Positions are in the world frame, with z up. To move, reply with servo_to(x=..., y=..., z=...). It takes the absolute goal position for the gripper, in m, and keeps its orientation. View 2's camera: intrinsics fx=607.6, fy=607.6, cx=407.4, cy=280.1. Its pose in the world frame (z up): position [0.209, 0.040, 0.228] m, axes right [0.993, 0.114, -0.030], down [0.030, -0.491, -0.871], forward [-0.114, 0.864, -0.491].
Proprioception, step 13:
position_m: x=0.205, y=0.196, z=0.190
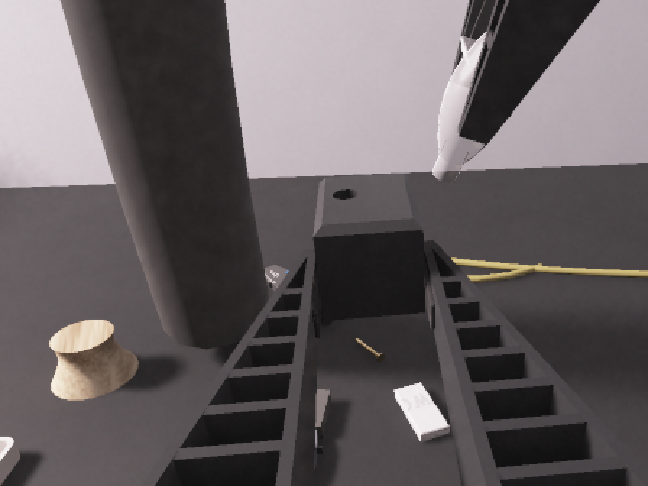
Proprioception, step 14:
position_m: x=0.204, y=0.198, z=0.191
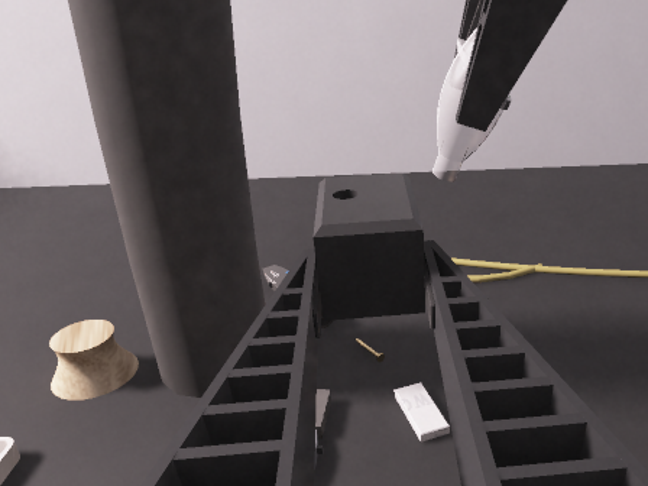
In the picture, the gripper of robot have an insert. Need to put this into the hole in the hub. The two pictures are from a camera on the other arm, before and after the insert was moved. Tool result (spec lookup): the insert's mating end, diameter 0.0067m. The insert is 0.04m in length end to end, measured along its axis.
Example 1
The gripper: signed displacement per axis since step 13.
x=-0.001, y=0.002, z=0.001
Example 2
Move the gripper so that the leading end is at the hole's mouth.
servo_to(x=0.178, y=0.192, z=0.187)
